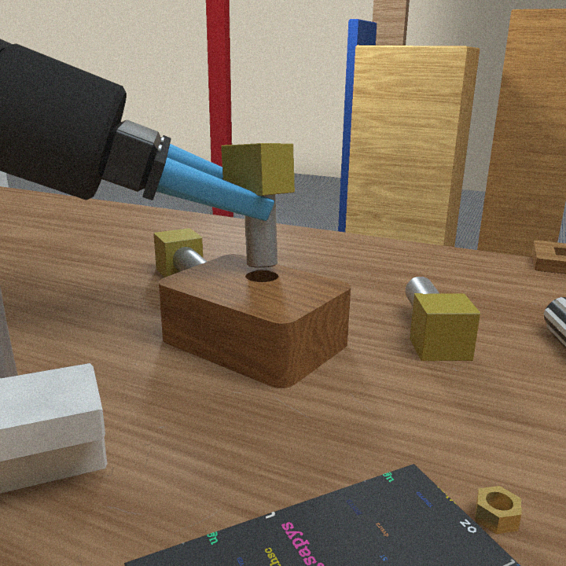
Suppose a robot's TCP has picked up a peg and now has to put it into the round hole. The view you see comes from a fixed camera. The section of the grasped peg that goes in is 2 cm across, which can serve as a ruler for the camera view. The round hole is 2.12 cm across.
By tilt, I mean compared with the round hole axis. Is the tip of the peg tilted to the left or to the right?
The tip is tilted to the right.

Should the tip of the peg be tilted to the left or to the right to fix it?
The tip should be tilted to the left.

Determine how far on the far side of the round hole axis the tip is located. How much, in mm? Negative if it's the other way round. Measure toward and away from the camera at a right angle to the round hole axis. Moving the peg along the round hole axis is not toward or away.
+9

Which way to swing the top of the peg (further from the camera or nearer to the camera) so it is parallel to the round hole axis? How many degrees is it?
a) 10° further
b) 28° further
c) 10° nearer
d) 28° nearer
c
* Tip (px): [262, 265]
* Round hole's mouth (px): [262, 276]
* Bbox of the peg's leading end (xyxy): [248, 262, 276, 267]
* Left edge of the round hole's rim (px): [245, 276]
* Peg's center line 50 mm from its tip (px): [259, 186]
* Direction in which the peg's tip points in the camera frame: [0.03, 0.98, 0.20]
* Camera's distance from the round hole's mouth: 36.7 cm
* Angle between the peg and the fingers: 68°
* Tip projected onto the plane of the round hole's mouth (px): [262, 271]
